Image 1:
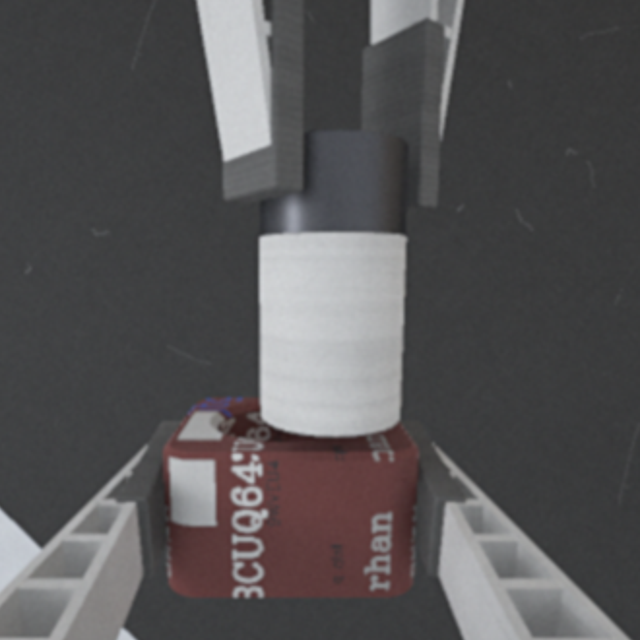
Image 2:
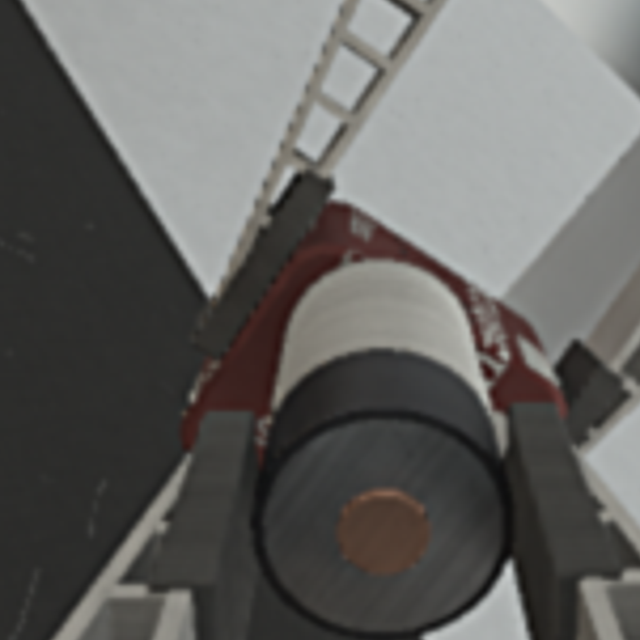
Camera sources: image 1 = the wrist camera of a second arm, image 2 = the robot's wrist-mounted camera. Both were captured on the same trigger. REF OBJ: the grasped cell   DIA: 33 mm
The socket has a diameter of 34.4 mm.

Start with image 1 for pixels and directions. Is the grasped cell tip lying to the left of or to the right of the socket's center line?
right
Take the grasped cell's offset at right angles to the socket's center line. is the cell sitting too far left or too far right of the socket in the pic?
too far right
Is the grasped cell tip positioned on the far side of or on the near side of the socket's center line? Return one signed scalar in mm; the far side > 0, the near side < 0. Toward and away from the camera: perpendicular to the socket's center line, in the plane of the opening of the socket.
-16.4
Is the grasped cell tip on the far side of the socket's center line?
no
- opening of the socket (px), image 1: (280, 418)
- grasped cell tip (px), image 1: (329, 414)
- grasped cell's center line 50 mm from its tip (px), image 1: (332, 200)
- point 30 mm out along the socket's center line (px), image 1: (279, 309)
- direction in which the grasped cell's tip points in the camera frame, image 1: [0.00, 0.99, 0.15]
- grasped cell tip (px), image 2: (378, 348)
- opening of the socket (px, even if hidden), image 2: (382, 439)
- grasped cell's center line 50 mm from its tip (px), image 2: (382, 485)
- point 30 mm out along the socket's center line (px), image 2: (384, 522)
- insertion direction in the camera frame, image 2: [-0.01, -0.28, 0.96]
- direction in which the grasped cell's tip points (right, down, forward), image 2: [-0.01, -0.28, 0.96]
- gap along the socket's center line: 6.0 mm
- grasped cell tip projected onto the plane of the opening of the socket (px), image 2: (378, 336)
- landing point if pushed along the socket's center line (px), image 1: (329, 438)
